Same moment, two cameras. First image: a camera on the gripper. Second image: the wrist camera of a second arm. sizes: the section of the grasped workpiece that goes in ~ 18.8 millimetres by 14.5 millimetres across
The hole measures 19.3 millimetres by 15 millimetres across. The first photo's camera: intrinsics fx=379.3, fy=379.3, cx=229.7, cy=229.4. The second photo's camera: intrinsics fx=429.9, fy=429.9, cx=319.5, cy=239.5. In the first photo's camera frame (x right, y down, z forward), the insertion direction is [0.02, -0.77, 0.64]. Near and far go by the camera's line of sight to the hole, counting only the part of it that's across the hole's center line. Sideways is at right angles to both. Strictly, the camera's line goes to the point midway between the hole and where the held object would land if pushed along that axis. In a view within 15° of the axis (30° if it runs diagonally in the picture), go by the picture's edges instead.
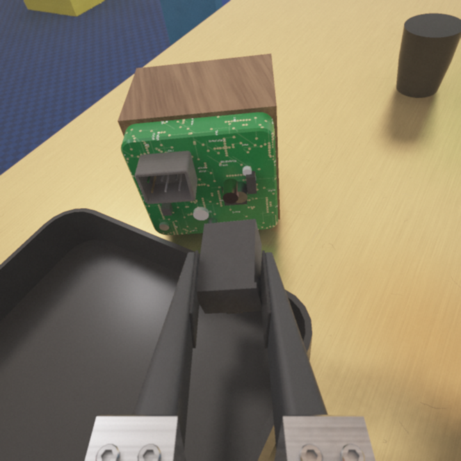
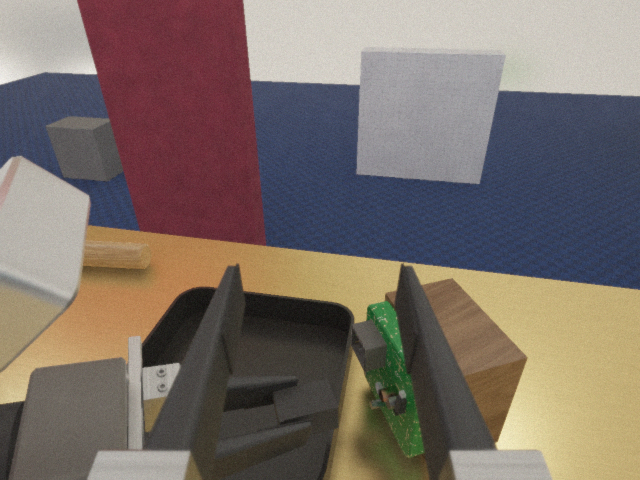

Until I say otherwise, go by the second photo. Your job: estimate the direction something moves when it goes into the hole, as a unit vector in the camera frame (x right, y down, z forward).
[0.95, -0.17, 0.25]
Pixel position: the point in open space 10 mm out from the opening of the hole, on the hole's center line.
(341, 351)
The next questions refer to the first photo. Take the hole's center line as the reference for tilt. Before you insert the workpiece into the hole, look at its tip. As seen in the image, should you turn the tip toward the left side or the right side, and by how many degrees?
The left side, 2 degrees
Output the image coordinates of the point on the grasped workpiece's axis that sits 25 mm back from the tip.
(229, 291)
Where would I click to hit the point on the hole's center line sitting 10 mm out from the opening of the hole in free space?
(162, 205)
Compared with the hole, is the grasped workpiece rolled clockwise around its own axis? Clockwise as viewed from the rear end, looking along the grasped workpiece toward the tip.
No
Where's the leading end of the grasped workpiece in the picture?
(233, 233)
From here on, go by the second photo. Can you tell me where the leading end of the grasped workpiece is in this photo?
(333, 402)
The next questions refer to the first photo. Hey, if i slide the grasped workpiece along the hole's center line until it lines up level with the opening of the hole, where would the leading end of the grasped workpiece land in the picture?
(234, 187)
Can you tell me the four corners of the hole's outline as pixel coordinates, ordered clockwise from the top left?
(138, 177), (184, 173), (191, 199), (148, 202)
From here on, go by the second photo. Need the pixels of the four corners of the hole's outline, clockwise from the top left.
(352, 326), (364, 350), (363, 369), (351, 345)
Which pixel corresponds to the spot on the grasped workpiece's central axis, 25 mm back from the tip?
(284, 414)
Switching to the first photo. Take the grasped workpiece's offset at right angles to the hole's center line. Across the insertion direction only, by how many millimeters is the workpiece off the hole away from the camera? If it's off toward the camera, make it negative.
-5 mm
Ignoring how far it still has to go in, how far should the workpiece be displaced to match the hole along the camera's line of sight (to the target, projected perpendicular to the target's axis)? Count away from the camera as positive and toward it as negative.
+5 mm
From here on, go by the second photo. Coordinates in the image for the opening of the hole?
(357, 347)
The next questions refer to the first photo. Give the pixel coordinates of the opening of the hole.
(165, 188)
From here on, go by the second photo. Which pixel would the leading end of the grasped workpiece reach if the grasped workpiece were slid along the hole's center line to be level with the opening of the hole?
(378, 390)
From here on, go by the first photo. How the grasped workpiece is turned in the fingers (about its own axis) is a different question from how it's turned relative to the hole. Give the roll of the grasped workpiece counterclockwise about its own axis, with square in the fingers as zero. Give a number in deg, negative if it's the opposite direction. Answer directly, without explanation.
12
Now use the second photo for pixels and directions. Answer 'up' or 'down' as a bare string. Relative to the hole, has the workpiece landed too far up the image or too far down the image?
down
